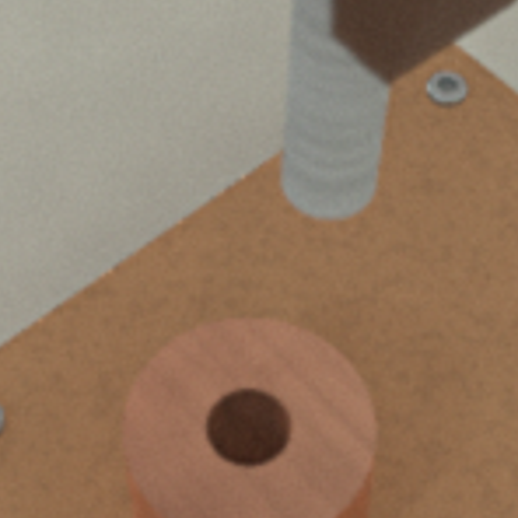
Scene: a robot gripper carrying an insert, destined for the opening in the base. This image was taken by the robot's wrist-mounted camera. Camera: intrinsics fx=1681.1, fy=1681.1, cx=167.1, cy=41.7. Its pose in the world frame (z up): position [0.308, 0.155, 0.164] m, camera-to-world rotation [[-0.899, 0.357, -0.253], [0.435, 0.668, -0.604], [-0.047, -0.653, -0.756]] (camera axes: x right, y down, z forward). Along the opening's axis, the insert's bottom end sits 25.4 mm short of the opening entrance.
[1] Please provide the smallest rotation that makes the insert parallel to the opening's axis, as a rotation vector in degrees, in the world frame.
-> [2, 1, 0]
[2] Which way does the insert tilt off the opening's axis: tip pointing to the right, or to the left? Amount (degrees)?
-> 2° left
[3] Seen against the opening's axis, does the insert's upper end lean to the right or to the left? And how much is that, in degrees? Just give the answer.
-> 2° right
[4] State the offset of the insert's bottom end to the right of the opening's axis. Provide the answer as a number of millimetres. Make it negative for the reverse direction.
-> 5.6
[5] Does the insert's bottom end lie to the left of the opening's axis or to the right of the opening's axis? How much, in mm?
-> 5.6 mm right
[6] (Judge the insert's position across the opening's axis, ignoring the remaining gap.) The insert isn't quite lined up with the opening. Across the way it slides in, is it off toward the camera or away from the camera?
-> away
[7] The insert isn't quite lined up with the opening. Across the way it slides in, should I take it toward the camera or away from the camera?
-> toward
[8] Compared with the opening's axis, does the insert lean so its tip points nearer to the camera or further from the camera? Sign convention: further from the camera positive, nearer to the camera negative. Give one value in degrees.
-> 2
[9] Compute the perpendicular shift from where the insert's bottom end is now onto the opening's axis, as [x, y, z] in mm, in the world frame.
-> [7.6, 2.1, 0.0]
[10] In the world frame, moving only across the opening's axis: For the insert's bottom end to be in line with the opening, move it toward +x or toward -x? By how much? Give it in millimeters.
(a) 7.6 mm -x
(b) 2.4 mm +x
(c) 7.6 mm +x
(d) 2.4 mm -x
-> c
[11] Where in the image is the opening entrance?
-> [248, 426]
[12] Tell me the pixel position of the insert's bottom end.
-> [328, 179]
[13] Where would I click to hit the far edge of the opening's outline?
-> [249, 388]
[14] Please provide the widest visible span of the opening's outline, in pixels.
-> 86
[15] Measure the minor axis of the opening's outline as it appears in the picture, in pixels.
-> 78
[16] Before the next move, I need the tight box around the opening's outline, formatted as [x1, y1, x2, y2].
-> [205, 388, 291, 466]
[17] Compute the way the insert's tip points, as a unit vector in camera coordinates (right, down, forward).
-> [0.02, 0.63, 0.78]
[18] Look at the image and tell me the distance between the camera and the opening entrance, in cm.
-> 13.6 cm
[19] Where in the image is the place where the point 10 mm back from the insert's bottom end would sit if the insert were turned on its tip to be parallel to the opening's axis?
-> [332, 88]
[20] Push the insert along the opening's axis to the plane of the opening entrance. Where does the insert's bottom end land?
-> [320, 366]
